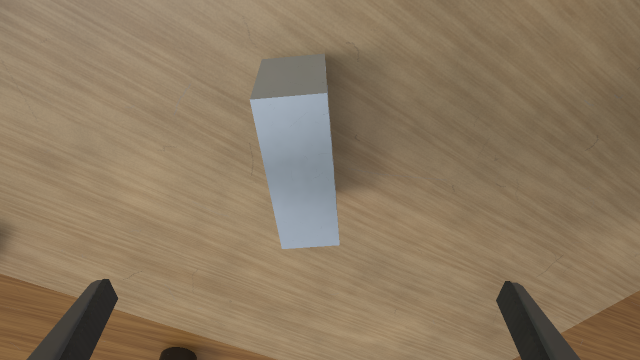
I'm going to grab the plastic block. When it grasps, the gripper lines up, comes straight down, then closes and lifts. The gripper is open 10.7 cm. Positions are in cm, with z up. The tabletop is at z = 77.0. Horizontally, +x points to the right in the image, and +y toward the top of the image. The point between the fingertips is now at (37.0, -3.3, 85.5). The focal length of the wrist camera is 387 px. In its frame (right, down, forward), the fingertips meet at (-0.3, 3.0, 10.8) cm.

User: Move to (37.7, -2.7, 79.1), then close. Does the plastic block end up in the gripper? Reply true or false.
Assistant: true

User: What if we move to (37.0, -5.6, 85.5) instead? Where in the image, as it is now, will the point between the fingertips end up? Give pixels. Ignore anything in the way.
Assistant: (310, 334)

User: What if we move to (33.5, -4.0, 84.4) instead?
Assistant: (198, 273)
